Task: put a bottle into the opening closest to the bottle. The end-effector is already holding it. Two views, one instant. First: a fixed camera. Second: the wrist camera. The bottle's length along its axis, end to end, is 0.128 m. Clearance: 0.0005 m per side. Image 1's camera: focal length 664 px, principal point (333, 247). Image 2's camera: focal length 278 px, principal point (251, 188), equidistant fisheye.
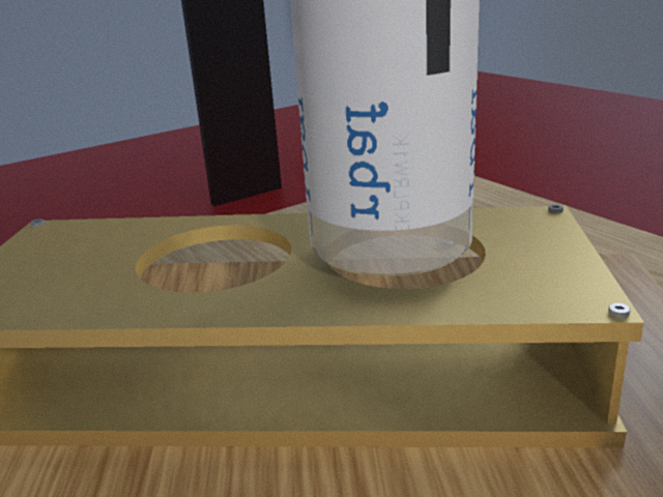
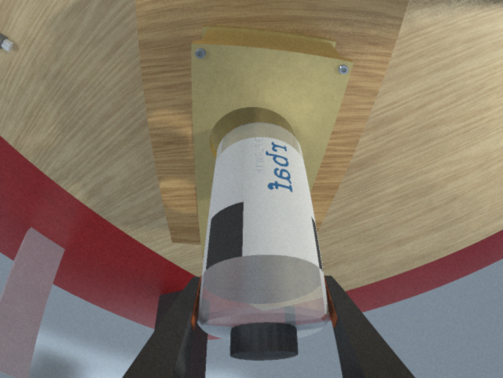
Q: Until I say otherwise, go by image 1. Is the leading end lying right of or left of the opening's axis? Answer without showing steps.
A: left

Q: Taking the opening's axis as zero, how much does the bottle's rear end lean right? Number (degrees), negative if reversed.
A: 0

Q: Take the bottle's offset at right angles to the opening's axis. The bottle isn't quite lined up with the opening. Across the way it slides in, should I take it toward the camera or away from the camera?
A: away

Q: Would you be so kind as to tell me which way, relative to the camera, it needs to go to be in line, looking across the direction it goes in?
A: Away from the camera
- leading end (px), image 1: (390, 242)
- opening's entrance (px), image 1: (404, 251)
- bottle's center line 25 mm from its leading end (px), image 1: (388, 177)
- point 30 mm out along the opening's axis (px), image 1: (403, 175)
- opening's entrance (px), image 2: (252, 143)
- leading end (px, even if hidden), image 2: (259, 156)
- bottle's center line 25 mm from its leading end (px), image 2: (260, 182)
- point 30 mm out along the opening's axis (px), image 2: (252, 173)
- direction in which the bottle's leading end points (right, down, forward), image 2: [0.00, -0.73, 0.68]
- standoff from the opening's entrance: 6 mm
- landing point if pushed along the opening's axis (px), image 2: (259, 150)
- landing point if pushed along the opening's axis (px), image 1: (390, 257)
